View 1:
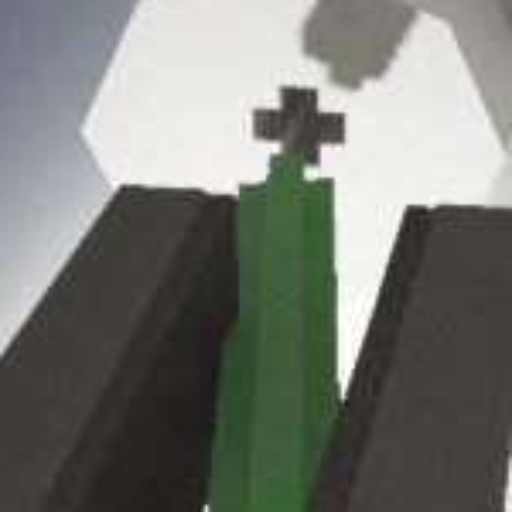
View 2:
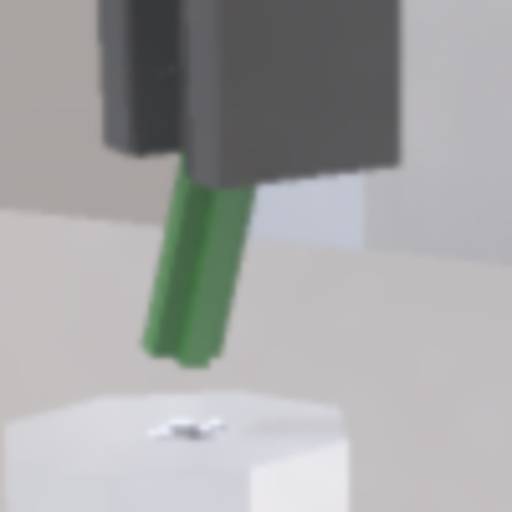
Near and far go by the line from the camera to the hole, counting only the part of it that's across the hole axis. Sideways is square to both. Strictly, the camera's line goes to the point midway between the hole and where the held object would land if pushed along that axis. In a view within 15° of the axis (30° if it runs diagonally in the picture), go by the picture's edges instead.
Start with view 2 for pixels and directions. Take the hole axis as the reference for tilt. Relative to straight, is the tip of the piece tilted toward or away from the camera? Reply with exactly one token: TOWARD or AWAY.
AWAY
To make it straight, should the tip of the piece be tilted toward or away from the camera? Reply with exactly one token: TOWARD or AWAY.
TOWARD
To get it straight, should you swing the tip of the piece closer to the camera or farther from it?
closer
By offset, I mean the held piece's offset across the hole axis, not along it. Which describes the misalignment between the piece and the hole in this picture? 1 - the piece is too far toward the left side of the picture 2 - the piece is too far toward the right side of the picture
1
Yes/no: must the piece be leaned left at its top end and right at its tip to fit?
yes
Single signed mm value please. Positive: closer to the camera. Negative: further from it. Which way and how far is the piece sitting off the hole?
1.7
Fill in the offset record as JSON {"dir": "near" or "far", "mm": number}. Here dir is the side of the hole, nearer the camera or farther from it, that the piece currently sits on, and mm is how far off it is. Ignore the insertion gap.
{"dir": "near", "mm": 1.7}
